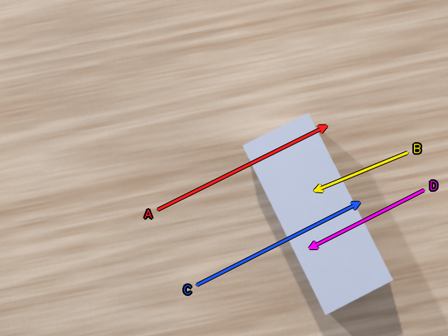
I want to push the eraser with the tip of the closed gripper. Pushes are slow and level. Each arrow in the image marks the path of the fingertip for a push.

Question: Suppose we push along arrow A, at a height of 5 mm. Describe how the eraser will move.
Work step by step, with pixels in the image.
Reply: The push goes from (158, 209) to (325, 126).
In the image, it goes mostly right.
The center of mass is at (316, 212).
The push's line passes above the center of mass.
Pushing right, above the center of mass, turns it clockwise.
Answer: It slides, and turns clockwise by about 50° (seen from above).
